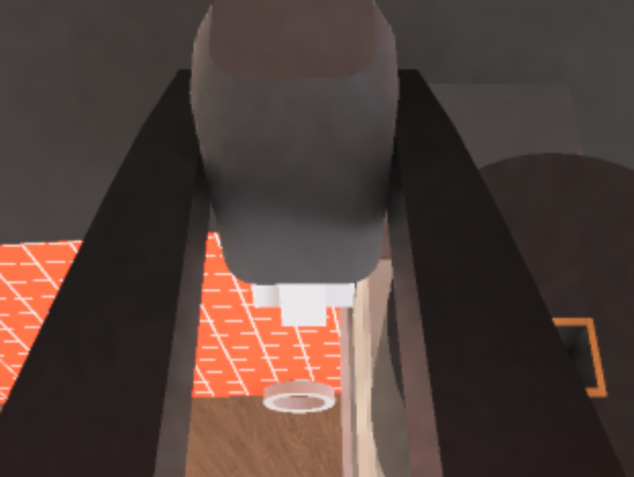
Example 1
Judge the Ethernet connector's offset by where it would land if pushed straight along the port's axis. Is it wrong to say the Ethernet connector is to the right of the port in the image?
Yes
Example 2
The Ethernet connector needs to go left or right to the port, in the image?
Right
